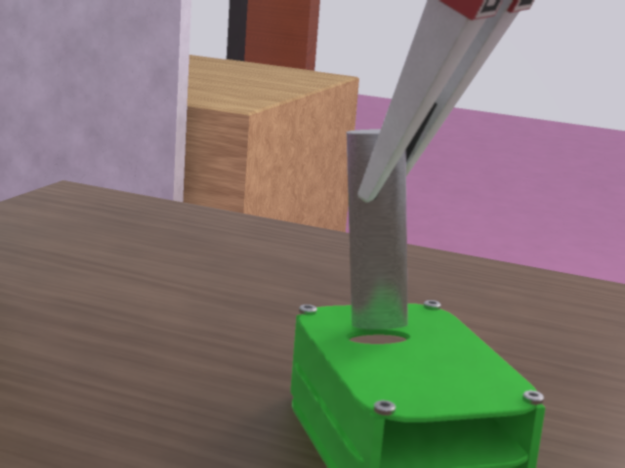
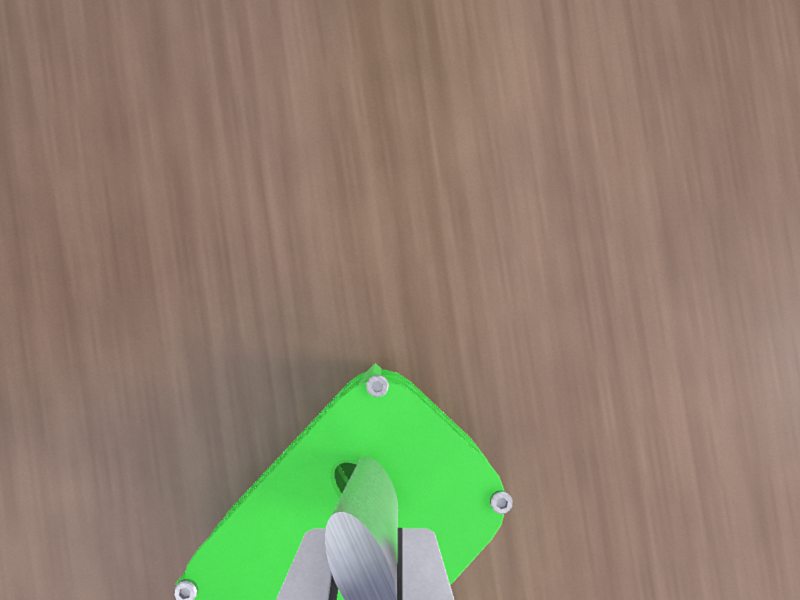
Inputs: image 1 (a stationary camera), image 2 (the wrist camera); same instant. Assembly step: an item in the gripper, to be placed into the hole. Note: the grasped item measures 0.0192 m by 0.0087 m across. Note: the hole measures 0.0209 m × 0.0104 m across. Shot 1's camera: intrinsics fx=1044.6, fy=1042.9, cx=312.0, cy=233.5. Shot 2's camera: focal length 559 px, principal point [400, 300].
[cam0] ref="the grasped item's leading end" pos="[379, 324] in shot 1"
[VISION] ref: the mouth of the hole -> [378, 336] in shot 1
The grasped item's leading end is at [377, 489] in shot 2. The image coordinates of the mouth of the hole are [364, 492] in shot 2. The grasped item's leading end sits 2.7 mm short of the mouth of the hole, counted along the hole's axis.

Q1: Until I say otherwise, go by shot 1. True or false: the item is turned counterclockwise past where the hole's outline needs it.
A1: False

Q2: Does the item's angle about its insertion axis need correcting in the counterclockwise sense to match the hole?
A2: Yes.
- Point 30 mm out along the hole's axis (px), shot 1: [387, 252]
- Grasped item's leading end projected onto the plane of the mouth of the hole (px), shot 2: [377, 486]

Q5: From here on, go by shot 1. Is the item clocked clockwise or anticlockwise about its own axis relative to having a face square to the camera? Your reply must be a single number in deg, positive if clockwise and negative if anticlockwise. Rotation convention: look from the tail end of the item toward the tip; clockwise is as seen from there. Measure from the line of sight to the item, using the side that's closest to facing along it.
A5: 1.1

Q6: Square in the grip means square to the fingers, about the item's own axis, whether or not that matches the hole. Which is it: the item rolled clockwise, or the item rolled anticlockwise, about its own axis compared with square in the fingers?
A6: Anticlockwise
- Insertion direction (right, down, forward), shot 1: [-0.08, 0.95, 0.29]
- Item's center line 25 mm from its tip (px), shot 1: [378, 254]
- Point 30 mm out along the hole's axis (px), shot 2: [359, 534]

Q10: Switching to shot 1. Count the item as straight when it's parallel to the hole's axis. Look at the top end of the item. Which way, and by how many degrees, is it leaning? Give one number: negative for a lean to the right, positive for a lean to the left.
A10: +6.6°

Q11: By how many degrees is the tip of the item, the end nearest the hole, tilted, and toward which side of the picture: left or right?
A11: 6.6° to the right

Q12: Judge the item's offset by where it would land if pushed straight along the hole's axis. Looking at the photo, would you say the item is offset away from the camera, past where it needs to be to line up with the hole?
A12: Yes

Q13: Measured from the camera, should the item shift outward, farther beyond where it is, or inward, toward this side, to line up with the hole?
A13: Inward
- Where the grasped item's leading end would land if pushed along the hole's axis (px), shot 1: [378, 332]

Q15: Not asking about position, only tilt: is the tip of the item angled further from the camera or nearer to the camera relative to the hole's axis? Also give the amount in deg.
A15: 1.2° nearer

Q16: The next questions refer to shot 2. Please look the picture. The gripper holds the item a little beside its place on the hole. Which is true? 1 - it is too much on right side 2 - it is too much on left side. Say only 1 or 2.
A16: 1

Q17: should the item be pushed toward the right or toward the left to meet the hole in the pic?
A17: toward the left
